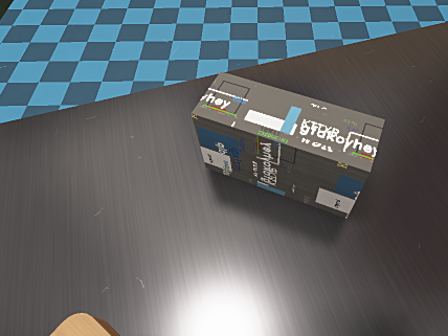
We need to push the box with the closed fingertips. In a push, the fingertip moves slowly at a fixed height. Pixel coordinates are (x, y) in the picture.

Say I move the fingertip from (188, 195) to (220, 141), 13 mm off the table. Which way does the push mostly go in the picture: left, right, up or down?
up

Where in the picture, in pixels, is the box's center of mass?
(284, 146)

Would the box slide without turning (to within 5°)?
No
